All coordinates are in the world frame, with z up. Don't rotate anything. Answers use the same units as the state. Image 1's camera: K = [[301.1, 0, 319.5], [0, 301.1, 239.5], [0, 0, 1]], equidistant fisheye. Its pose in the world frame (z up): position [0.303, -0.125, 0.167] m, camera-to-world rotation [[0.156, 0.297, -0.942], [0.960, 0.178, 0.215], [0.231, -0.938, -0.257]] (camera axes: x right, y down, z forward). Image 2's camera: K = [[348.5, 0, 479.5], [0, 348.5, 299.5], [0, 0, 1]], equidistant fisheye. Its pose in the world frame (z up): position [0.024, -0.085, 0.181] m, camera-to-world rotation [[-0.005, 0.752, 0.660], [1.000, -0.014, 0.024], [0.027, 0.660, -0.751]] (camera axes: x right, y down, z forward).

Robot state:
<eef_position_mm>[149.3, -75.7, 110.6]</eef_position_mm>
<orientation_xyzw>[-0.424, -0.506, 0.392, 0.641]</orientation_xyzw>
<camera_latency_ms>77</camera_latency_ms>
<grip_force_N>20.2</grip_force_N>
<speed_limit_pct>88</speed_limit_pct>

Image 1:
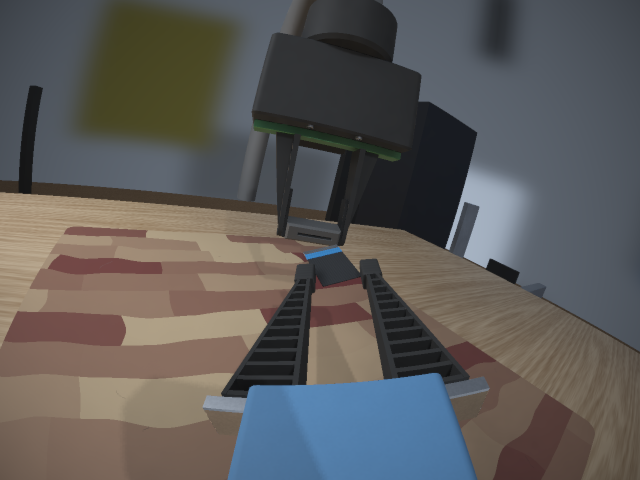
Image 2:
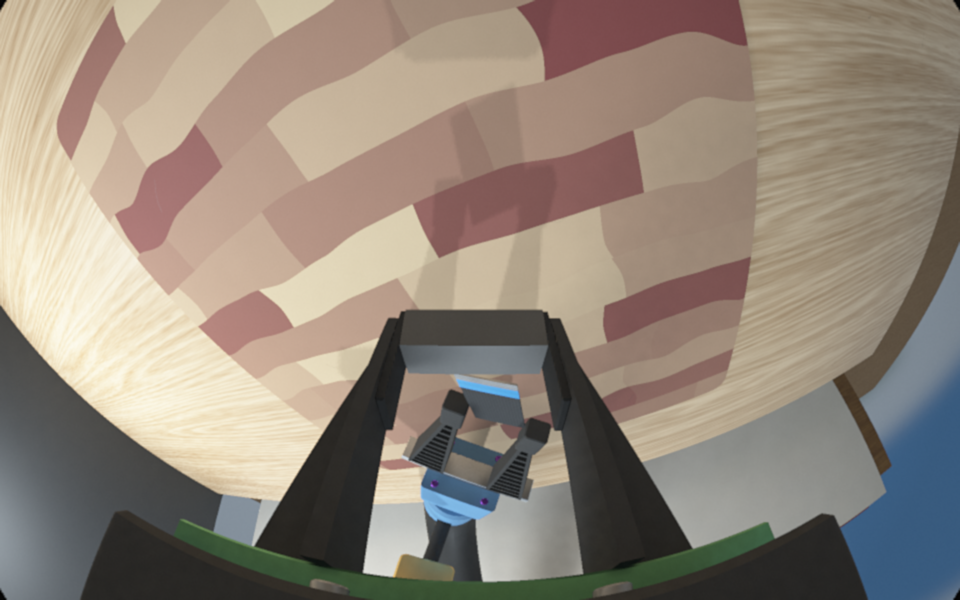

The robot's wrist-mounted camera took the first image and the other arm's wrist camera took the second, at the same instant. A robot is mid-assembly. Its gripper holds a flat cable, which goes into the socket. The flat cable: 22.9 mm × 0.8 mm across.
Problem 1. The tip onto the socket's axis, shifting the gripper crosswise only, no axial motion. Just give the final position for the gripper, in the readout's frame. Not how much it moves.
[149.5, -77.9, 112.1]
